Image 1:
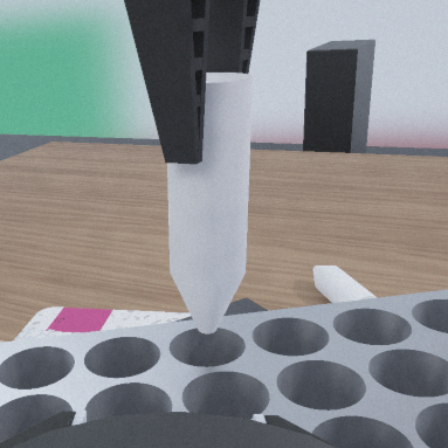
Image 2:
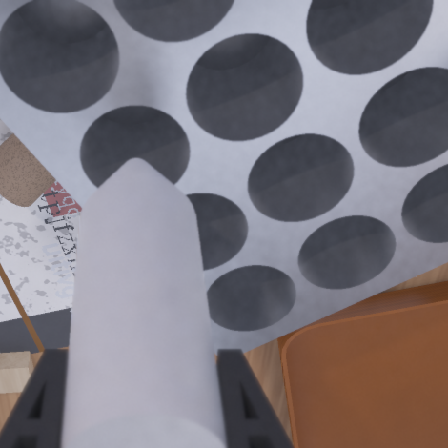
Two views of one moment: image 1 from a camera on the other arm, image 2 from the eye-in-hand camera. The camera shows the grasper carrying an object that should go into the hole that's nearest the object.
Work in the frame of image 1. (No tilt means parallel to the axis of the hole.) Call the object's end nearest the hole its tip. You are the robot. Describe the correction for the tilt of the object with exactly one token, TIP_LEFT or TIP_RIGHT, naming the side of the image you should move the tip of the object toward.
TIP_RIGHT
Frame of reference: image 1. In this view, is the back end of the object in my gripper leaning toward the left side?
No
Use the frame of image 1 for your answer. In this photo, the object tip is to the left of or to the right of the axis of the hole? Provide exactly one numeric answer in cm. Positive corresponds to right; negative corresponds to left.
0.0
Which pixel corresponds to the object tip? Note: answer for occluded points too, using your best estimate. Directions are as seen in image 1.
(207, 329)
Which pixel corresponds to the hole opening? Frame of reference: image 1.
(207, 345)
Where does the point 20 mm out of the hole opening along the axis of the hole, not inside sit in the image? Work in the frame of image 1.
(205, 299)
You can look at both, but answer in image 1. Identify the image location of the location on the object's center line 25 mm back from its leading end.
(207, 268)
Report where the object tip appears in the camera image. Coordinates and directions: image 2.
(136, 169)
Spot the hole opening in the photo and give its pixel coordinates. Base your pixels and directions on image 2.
(135, 155)
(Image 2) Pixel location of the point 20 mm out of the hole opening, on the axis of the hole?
(137, 200)
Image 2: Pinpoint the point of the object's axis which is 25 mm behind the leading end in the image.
(137, 228)
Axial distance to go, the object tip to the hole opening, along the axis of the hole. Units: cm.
0.7 cm
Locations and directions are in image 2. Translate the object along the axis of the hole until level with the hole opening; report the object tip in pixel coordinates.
(135, 153)
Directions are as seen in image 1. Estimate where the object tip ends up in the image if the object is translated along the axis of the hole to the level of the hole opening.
(207, 346)
